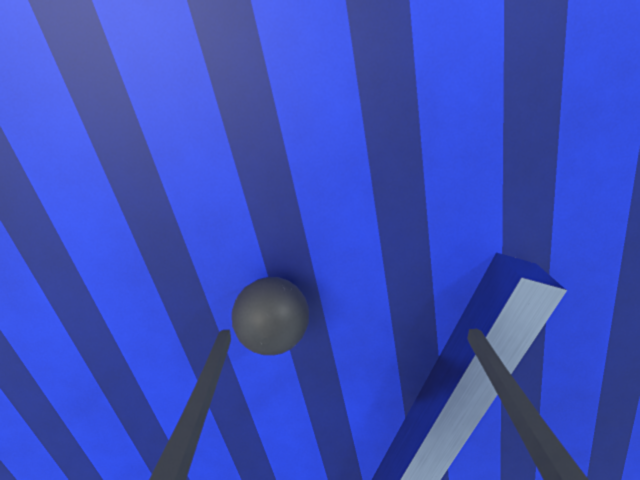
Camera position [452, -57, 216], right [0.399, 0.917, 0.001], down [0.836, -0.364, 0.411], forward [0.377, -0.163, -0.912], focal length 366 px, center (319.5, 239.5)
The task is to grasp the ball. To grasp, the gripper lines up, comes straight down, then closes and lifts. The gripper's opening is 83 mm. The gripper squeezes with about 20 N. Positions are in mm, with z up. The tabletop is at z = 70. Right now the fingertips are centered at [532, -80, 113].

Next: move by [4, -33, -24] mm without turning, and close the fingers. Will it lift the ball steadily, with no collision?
Yes.
